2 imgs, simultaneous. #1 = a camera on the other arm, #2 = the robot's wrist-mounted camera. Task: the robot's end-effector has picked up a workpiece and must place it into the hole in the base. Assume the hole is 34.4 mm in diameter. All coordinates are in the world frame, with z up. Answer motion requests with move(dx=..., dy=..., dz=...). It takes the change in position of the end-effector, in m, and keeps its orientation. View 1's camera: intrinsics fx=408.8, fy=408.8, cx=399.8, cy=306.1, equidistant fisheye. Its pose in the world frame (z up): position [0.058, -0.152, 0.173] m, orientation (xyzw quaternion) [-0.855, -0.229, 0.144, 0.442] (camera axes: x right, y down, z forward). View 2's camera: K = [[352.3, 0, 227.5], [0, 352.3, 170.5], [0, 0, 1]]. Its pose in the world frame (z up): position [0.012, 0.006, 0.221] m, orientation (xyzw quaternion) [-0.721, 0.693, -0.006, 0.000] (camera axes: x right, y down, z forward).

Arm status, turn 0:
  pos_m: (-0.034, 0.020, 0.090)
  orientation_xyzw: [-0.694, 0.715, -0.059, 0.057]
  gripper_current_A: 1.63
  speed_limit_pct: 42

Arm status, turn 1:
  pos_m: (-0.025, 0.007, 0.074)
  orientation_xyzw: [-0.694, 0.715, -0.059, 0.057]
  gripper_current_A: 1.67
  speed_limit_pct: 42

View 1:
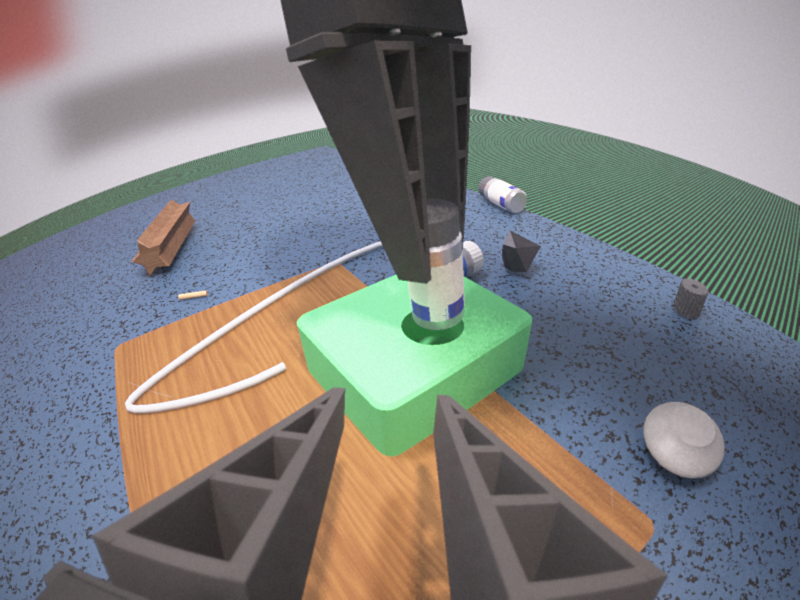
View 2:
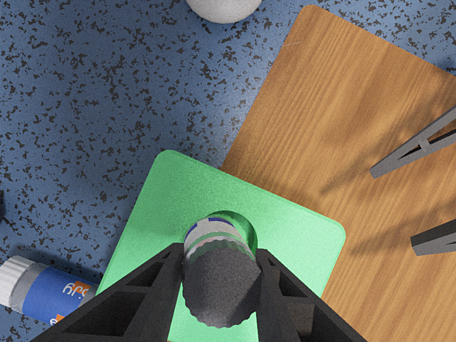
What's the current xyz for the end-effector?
(-0.025, 0.007, 0.074)
